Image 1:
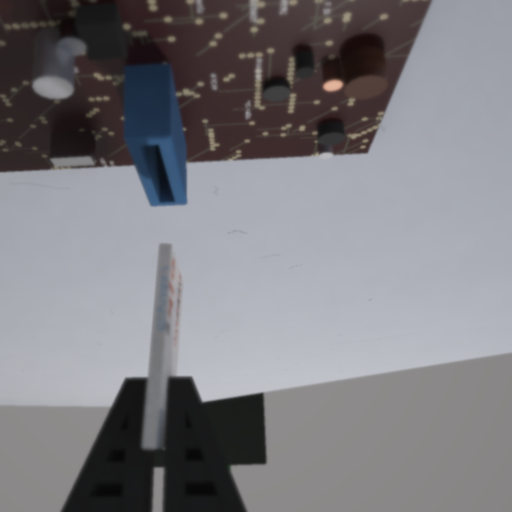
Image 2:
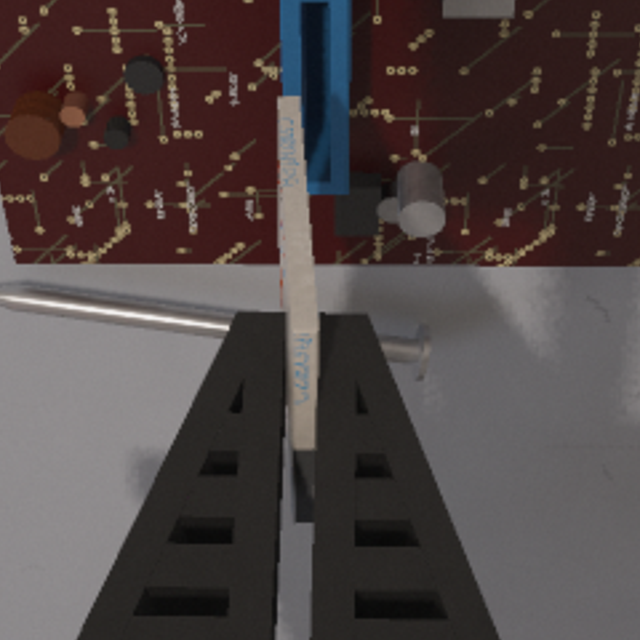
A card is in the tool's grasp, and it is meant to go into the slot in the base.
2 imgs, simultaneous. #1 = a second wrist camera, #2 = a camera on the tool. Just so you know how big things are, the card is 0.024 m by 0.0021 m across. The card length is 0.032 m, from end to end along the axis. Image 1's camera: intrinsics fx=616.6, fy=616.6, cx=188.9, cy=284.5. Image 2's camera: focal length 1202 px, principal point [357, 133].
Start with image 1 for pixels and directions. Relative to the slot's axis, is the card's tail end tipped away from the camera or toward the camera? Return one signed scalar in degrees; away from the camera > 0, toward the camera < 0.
0
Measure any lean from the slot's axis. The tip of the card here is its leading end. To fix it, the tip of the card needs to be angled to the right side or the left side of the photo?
It needs to be angled to the left side.
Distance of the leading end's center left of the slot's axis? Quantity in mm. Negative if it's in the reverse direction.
-2.4
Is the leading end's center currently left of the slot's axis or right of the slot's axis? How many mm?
right, 2.4 mm
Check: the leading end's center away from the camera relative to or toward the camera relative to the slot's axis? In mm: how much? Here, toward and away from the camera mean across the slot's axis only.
toward, 0.4 mm
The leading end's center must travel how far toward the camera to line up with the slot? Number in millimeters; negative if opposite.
-0.4
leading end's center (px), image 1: [172, 264]
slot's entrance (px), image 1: [159, 176]
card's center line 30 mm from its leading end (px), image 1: [159, 436]
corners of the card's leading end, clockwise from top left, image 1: [159, 243], [172, 243], [183, 282], [173, 281]
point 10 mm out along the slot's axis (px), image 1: [159, 227]
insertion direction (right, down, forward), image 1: [-0.01, -0.97, 0.25]
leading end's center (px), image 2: [288, 190]
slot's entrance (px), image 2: [316, 96]
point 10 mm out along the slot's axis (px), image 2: [313, 148]
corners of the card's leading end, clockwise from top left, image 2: [277, 95], [299, 95], [298, 275], [279, 276]
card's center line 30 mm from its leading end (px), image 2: [303, 415]
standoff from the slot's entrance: 17.2 mm
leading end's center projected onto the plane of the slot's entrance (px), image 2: [295, 97]
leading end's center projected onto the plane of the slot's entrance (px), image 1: [171, 175]
